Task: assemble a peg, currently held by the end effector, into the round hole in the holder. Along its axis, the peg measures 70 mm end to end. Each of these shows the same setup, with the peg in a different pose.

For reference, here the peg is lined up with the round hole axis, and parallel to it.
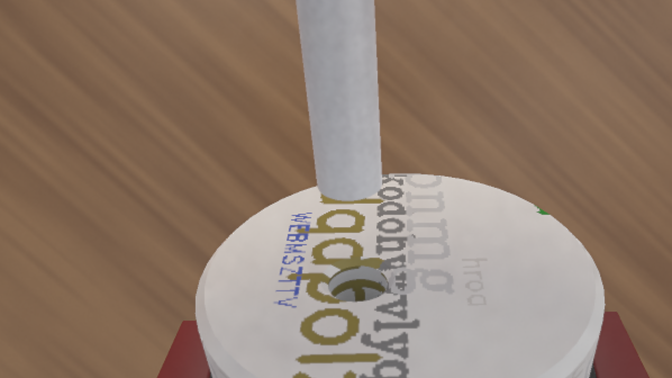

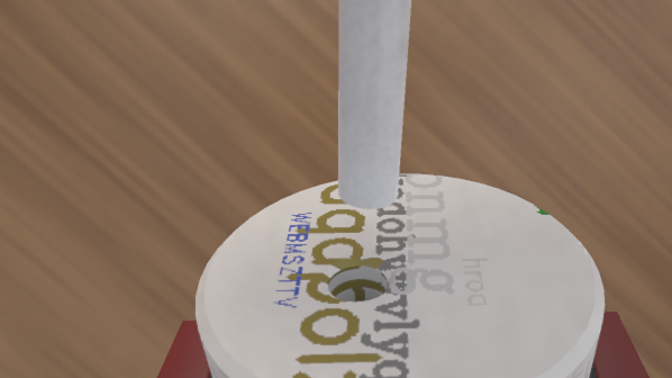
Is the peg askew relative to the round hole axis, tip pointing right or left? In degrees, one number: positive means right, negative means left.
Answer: -5
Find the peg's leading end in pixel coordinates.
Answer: (368, 193)
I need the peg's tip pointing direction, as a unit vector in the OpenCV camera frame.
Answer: [-0.10, 0.75, 0.66]
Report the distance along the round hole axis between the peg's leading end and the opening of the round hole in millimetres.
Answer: 9.2 mm

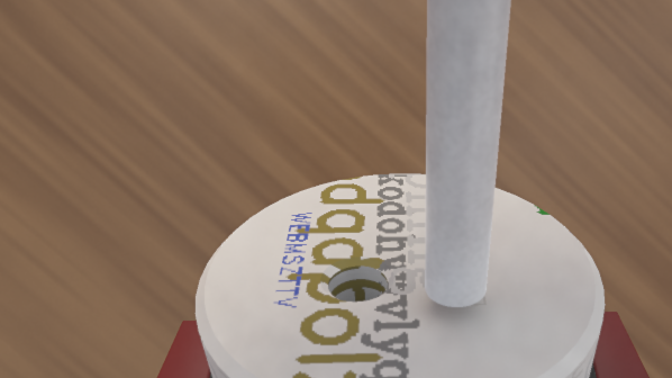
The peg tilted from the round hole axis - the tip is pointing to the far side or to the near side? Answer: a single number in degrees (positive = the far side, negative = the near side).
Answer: 0
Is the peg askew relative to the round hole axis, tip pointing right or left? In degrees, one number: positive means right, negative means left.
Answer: 0
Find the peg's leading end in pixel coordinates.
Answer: (455, 287)
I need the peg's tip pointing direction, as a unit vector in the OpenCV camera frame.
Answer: [-0.02, 0.75, 0.66]
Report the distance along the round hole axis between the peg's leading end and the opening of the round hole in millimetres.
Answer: 2.7 mm

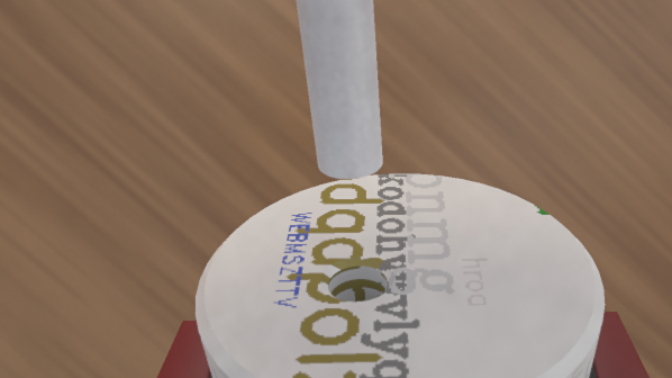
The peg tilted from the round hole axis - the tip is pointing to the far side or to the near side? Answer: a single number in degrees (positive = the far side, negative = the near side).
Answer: 0
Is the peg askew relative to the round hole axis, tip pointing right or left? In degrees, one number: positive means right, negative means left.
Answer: +1
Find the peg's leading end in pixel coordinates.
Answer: (350, 163)
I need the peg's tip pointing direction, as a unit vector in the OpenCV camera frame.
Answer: [0.00, 0.75, 0.66]
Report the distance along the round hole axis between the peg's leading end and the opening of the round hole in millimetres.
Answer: 14.9 mm

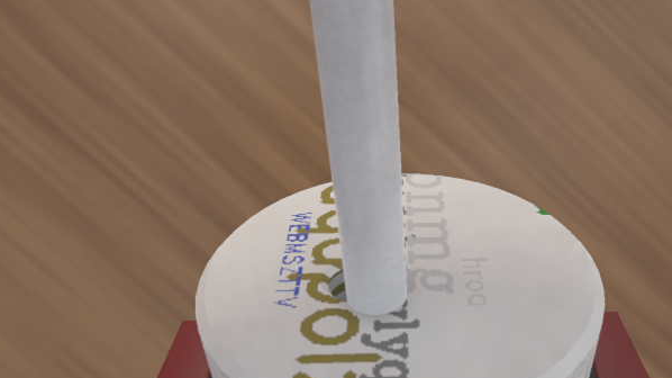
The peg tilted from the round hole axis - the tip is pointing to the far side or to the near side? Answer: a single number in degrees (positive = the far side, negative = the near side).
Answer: 0
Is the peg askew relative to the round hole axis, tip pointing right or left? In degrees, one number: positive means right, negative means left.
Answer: +1
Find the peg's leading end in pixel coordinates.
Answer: (376, 295)
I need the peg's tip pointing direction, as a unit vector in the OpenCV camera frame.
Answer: [0.00, 0.75, 0.67]
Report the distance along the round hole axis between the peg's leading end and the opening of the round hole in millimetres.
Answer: 0.6 mm

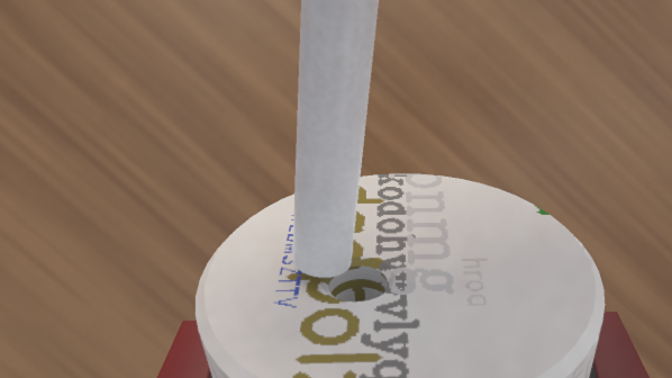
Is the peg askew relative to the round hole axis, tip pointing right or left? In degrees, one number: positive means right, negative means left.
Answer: -9
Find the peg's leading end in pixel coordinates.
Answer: (321, 259)
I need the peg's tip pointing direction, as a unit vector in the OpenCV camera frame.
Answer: [-0.17, 0.74, 0.65]
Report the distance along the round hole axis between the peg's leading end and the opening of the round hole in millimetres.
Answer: 2.0 mm

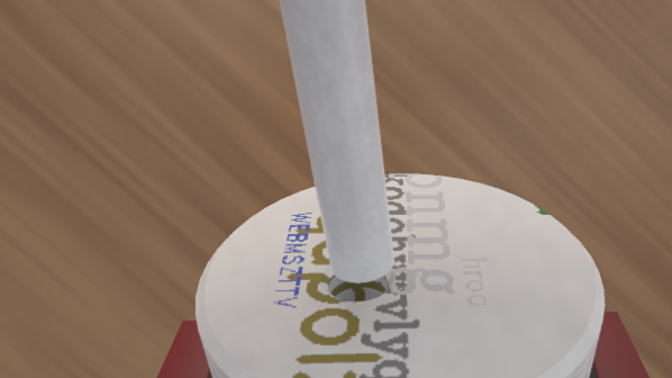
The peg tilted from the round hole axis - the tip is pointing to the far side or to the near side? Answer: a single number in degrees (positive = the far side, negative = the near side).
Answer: -1
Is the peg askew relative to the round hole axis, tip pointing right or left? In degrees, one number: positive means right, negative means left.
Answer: +4
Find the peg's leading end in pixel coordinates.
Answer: (362, 263)
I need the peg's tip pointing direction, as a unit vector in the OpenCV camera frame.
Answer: [0.05, 0.75, 0.66]
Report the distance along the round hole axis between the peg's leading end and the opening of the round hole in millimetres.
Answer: 6.2 mm
